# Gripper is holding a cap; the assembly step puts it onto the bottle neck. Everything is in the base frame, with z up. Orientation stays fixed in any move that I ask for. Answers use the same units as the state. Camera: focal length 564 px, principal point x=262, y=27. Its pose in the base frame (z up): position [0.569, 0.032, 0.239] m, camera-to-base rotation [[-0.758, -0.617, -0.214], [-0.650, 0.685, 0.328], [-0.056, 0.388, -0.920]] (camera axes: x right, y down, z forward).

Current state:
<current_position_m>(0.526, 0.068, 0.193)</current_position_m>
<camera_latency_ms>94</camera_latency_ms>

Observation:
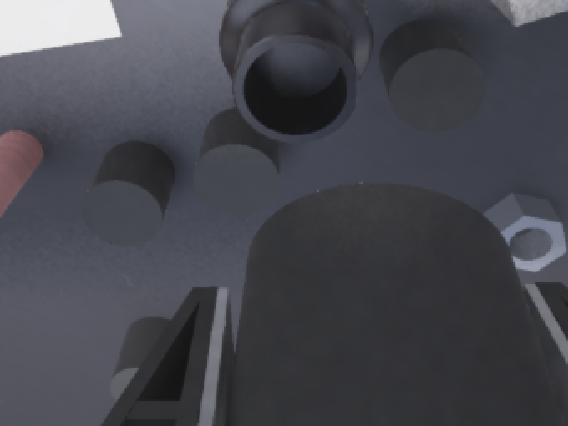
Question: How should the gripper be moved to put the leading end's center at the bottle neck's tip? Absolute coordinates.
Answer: (0.533, 0.075, 0.149)
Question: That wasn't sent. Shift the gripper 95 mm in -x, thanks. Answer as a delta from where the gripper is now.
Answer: (-0.095, 0.000, 0.000)
